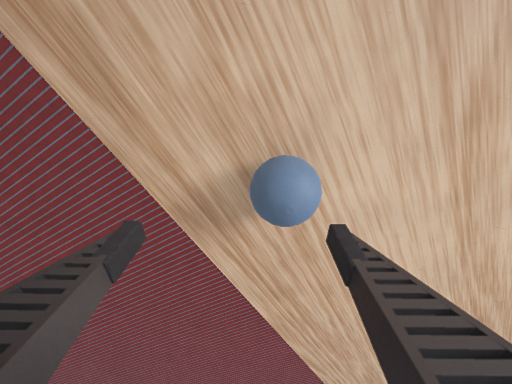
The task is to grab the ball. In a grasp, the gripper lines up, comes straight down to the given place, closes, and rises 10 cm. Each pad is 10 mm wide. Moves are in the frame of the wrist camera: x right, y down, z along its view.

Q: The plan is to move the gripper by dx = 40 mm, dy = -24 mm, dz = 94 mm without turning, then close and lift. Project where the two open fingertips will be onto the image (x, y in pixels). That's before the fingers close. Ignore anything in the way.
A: (235, 189) and (334, 190)

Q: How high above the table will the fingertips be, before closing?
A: 35 mm

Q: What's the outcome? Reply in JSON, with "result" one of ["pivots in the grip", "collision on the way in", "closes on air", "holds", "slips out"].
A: {"result": "holds"}

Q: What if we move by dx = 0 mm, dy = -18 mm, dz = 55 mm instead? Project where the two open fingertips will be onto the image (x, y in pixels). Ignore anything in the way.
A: (181, 194) and (303, 196)

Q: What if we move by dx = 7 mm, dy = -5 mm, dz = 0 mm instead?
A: (156, 220) and (339, 223)

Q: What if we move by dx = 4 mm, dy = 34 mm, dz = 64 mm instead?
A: (189, 255) and (305, 257)

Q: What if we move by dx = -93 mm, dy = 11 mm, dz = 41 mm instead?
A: (50, 233) and (183, 235)

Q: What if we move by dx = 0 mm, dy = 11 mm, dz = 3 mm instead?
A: (147, 248) and (325, 250)

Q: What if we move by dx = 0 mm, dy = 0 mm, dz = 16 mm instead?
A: (158, 225) and (318, 227)

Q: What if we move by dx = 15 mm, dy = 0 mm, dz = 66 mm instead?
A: (203, 215) and (317, 217)

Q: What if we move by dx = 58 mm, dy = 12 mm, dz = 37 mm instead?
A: (251, 237) and (388, 239)
